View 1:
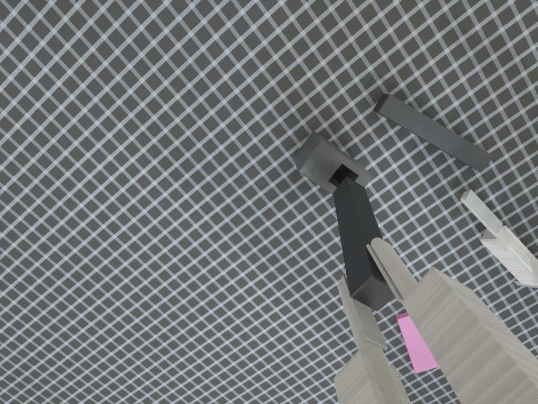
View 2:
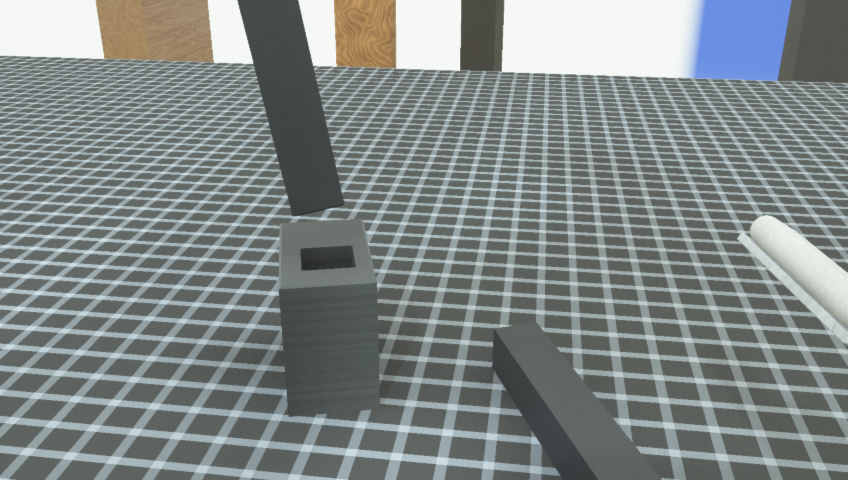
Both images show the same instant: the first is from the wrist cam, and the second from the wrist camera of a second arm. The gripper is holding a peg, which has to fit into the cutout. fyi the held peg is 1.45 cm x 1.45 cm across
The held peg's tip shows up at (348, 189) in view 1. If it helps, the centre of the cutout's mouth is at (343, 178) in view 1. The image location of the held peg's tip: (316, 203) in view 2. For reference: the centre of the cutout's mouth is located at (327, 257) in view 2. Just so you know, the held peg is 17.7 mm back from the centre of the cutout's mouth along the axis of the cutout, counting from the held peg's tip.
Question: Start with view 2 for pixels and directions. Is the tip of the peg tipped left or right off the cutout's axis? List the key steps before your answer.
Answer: Tip at (316, 203)
50 mm back along its center line: (273, 24)
If it were straight, that would be at (307, 20)
The difference has a component of 33.5 px left
At about 3.95 px/mm, that's 33.5 / 3.95 = 8.5 mm
Its tail end leans asin(8.5 / 50) = 10° that way, so its tip points right
=> Right

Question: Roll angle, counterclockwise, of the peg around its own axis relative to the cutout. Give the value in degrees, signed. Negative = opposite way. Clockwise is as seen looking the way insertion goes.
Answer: 3

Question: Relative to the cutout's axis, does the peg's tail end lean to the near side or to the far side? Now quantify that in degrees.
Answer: 0 degrees

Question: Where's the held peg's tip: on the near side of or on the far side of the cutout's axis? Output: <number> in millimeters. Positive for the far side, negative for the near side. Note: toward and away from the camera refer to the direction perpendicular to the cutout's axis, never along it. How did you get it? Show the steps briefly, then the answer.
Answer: View 2: tip at (316, 203), cutout at (327, 257)
View 1: tip at (348, 189), cutout at (343, 178)
Let g be the gap along the axis, d the offset away from view 2's camera, and s the offset to the right in view 2
s ≈ -2.2 mm
In view 2 it looks 15.5 mm out along the axis: 0.91 g + 0.42 d = 15.5
In view 1 it looks 7.9 mm out along the axis: 0.35 g - 0.9 d - 0.26 s = 7.9
Solving: g = 17.6 mm, d = -1.3 mm
=> -1.3
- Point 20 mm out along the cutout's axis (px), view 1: (350, 187)
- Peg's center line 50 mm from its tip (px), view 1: (359, 231)
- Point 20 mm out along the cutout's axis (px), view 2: (324, 193)
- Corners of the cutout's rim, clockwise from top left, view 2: (300, 248), (352, 245), (356, 267), (301, 270)
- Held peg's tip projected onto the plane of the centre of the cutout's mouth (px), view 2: (319, 259)
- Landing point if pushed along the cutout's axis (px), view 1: (342, 181)
